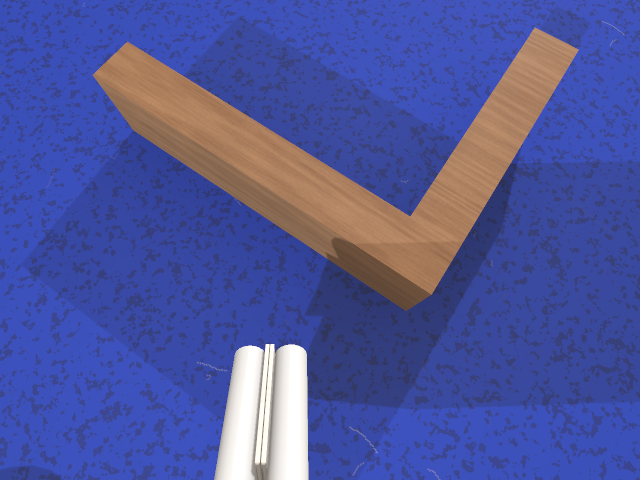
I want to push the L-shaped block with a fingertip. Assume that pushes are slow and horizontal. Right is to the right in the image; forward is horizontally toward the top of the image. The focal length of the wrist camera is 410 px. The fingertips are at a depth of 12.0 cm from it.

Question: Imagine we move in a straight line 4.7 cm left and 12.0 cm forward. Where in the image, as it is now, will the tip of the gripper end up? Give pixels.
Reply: (159, 28)

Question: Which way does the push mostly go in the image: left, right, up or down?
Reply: up

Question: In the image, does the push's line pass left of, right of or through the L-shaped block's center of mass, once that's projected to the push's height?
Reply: Left of it

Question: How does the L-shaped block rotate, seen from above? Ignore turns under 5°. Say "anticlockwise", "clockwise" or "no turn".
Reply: clockwise

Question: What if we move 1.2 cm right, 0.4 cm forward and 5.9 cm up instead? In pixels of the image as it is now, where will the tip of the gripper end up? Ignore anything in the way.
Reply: (311, 321)

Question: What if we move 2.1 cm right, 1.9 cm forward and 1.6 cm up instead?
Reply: (346, 284)

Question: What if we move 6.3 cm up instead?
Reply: (231, 343)

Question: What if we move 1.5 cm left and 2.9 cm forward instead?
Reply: (226, 262)

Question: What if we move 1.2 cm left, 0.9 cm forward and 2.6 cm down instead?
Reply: (246, 334)

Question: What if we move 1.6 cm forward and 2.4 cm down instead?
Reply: (279, 314)

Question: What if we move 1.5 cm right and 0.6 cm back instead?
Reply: (324, 377)

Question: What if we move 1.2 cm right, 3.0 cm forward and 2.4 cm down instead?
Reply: (311, 275)
